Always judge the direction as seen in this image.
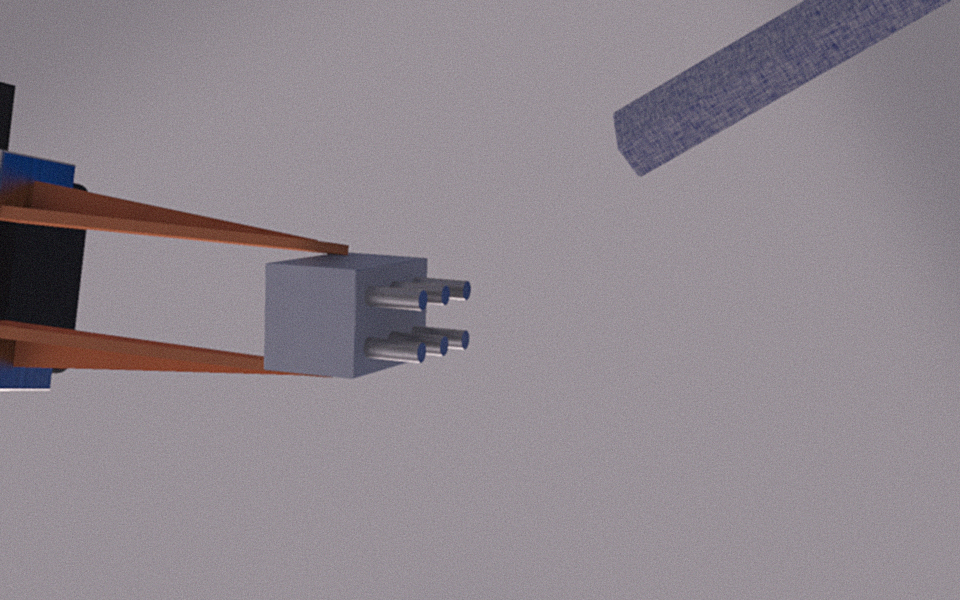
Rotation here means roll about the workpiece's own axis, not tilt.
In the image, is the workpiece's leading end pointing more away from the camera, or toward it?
Toward

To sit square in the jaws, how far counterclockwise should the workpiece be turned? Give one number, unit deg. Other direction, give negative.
-8
